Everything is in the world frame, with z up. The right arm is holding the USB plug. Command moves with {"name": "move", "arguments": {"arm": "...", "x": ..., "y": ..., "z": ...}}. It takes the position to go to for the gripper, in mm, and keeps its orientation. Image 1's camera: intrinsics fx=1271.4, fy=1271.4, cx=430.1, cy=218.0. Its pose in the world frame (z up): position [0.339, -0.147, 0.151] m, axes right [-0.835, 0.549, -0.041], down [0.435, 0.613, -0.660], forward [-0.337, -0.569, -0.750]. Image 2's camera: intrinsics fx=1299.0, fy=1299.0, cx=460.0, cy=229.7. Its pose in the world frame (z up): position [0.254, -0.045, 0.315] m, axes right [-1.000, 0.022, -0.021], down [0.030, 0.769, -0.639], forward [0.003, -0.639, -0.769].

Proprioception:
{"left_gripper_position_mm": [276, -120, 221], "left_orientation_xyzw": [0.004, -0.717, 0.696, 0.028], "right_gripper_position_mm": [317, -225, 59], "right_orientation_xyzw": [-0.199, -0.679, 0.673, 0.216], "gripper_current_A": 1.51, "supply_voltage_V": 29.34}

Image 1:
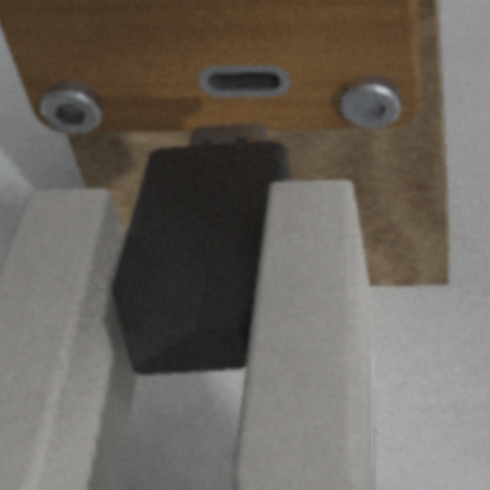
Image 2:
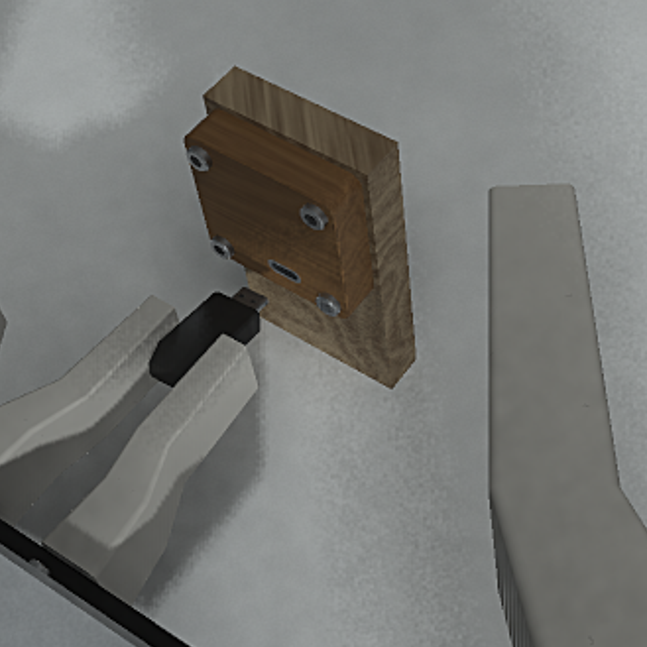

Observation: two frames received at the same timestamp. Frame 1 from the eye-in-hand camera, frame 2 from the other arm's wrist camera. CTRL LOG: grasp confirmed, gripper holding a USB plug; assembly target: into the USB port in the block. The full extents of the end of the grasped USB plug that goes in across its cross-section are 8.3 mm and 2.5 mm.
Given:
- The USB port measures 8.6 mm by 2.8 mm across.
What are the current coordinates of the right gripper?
[317, -225, 59]
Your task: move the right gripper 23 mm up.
{"name": "move", "arguments": {"arm": "right", "x": 317, "y": -225, "z": 82}}
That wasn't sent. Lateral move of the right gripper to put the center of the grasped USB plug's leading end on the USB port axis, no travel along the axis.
{"name": "move", "arguments": {"arm": "right", "x": 317, "y": -225, "z": 56}}
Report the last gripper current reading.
1.51 A
